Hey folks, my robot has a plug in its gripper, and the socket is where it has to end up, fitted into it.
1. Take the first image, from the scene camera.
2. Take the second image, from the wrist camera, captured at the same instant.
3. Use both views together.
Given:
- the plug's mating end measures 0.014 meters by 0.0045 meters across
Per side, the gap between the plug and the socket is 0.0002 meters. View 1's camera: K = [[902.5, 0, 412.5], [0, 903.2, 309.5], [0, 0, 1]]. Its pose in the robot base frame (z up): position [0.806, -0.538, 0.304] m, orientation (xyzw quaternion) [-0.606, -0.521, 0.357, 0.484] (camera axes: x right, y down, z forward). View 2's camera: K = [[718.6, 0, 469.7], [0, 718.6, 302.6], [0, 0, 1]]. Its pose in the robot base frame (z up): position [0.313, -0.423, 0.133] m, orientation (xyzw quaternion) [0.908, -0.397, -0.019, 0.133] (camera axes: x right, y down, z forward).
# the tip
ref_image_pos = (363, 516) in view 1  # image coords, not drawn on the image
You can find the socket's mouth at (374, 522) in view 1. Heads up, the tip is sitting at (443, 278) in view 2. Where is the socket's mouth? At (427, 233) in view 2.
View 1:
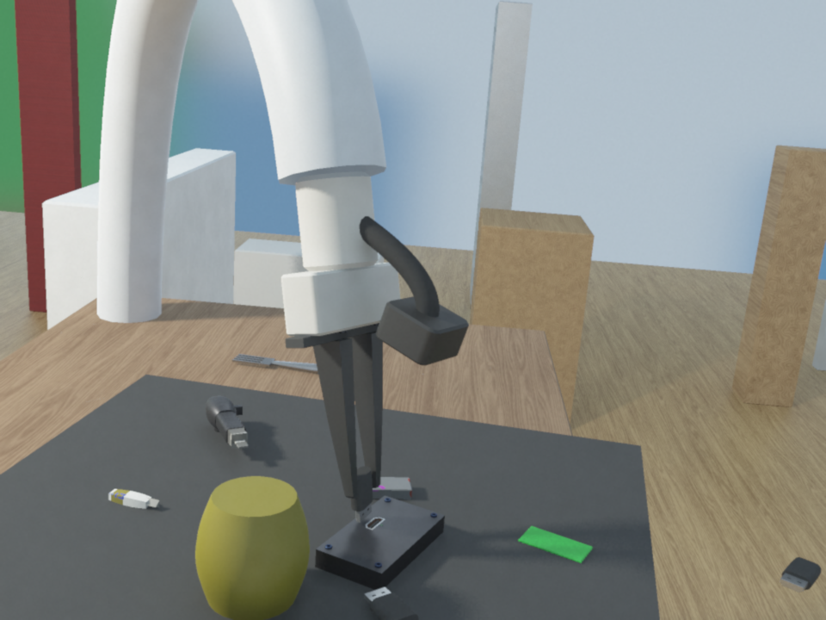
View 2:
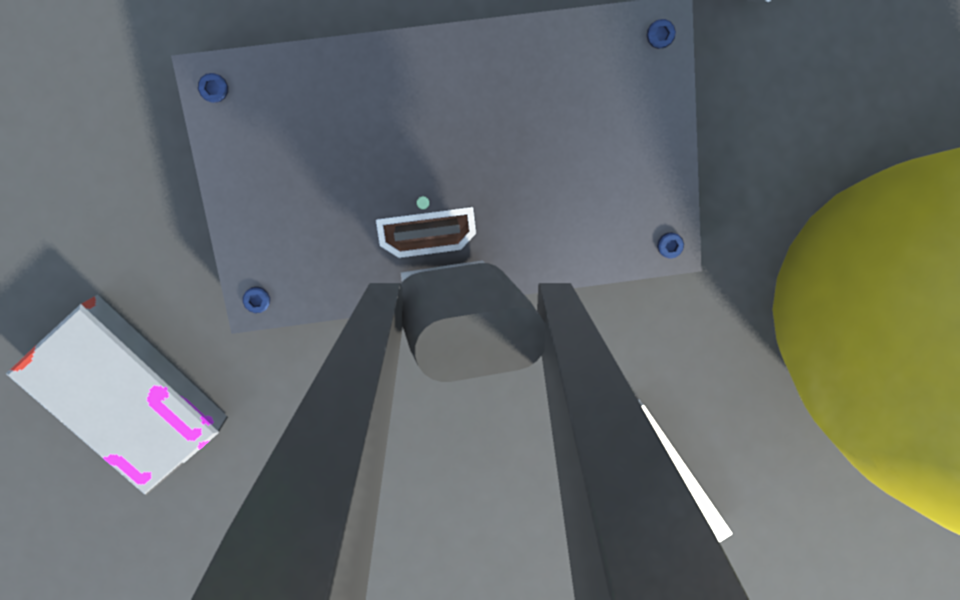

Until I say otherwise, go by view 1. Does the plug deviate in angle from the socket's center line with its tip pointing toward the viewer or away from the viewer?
away
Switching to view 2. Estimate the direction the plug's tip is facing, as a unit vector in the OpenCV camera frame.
[-0.19, -0.30, 0.94]
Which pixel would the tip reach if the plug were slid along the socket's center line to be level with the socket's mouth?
(442, 275)
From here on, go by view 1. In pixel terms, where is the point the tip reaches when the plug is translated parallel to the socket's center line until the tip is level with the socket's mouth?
(362, 520)
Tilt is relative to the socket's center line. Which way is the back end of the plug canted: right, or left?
It's canted left.
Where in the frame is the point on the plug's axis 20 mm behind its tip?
(361, 489)
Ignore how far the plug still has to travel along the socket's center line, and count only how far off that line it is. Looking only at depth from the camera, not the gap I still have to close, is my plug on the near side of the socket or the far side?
It's on the far side.
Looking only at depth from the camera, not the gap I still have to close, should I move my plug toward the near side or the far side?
Toward the near side.
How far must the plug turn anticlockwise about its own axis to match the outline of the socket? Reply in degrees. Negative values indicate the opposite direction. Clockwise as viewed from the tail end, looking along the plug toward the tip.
1
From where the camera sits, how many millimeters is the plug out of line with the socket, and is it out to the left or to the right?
7.4 mm, to the left
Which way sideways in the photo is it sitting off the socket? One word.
left
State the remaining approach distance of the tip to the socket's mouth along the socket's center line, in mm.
2.8 mm
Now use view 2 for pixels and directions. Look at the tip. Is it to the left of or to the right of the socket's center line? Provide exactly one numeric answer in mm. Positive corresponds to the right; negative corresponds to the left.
2.6
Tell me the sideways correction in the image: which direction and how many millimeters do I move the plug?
Left, 2.6 mm
